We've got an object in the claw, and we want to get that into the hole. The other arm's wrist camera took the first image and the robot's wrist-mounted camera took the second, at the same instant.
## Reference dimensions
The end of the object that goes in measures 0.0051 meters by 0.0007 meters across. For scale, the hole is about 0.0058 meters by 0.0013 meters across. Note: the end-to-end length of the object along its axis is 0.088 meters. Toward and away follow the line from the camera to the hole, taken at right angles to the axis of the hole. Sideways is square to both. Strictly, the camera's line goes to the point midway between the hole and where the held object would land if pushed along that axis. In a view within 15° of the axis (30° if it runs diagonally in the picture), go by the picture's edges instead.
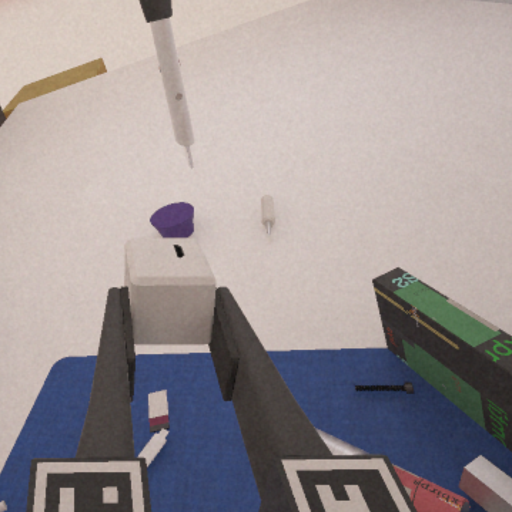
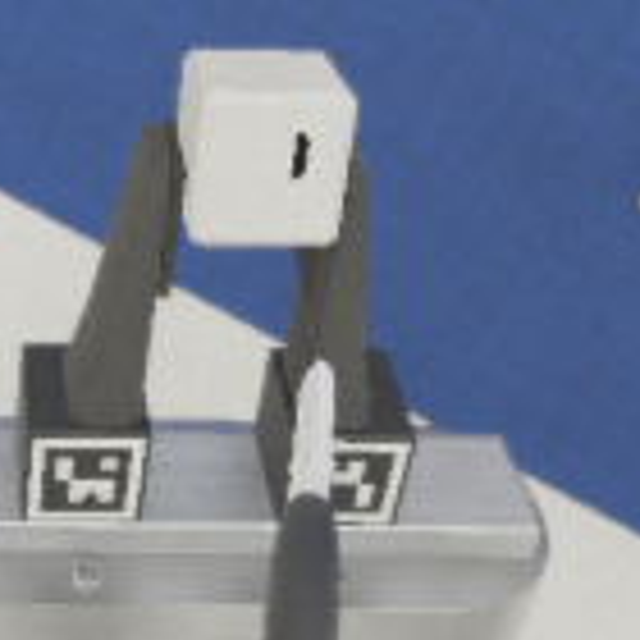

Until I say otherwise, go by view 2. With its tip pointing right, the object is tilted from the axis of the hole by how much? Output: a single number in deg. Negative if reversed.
+12
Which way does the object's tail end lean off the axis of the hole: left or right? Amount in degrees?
12 degrees left
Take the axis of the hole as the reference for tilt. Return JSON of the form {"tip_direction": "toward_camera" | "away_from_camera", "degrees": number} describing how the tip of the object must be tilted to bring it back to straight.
{"tip_direction": "toward_camera", "degrees": 8}
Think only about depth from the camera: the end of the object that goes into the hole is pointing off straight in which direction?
Away from the camera
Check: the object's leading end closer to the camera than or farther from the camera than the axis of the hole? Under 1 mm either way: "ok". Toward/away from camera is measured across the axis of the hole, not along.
Farther
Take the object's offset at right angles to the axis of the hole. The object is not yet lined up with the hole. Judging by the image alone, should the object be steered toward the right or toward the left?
Toward the right
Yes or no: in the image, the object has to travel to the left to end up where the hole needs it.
No
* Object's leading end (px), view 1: [190, 165]
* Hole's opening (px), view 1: [179, 250]
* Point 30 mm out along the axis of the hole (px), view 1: [186, 124]
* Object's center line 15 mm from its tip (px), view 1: [173, 87]
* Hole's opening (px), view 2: [300, 156]
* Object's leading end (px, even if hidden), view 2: [317, 377]
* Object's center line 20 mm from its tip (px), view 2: [311, 475]
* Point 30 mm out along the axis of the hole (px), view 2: [363, 270]
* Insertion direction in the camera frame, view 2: [-0.02, -0.45, 0.89]
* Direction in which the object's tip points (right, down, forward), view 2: [0.22, -0.41, 0.88]
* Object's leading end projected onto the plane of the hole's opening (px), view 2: [270, 269]
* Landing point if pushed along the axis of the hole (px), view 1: [183, 287]
